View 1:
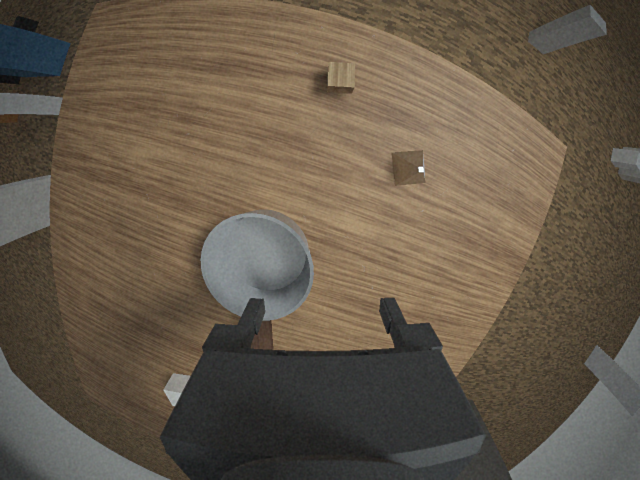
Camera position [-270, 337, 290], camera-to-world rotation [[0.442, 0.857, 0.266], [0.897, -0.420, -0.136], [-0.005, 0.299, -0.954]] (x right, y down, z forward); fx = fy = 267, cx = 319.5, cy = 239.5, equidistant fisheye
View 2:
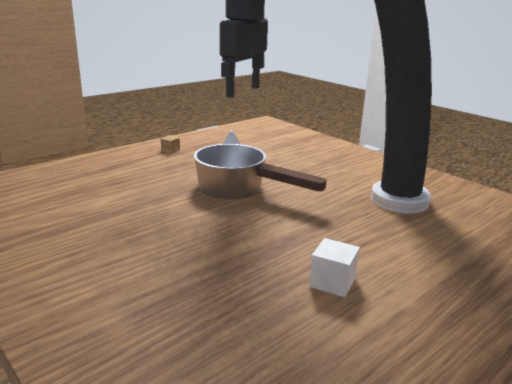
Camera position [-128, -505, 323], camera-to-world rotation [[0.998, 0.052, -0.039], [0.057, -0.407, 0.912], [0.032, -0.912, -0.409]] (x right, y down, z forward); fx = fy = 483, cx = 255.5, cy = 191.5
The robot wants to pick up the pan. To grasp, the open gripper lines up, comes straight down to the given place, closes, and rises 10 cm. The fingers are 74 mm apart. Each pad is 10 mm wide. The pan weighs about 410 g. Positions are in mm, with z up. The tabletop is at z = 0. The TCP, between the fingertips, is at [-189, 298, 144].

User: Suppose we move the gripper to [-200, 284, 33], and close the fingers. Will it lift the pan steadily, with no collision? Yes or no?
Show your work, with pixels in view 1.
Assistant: Open fingertips: [268, 244] and [341, 244]
Their height above the table: 33 mm
Way in: clear.
The fingers overlap it by 22 mm from their tips.
Width at the pads: 10 mm
Once gripped, the pads press on it about 25° from head-on.
Weight: about 410 g
Center of mass: [261, 266], 59 mm horizontally from the middle of where it's gripped
That's more twist than the pads can resist.
Answer: No
